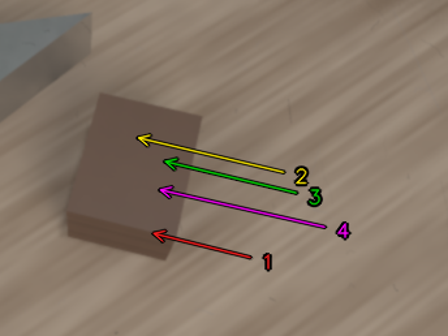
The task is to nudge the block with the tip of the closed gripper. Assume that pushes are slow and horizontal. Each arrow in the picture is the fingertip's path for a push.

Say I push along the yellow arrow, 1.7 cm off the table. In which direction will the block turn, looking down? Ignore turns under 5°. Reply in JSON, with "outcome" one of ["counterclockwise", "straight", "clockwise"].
{"outcome": "counterclockwise"}
